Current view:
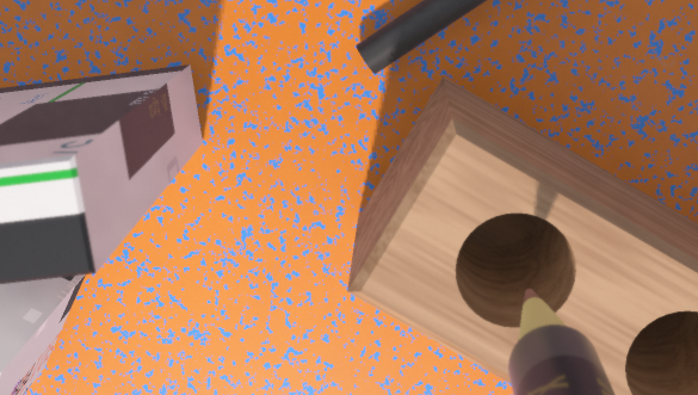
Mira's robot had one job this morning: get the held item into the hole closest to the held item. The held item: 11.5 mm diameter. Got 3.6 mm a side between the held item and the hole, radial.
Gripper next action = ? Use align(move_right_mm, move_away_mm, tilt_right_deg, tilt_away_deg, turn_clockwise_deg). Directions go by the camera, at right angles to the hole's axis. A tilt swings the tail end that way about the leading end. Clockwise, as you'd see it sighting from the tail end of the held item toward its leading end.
align(-1.0, -1.5, 0, 0, 0)

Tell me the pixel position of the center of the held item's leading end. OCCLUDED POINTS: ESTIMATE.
(529, 292)

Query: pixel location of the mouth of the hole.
(515, 270)

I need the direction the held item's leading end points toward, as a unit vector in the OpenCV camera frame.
[0.03, -0.19, 0.98]

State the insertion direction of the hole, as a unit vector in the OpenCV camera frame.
[0.03, -0.19, 0.98]

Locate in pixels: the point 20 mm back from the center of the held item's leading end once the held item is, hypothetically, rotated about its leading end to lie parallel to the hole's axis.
(545, 344)

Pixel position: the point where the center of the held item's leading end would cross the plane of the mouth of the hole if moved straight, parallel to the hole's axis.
(524, 277)
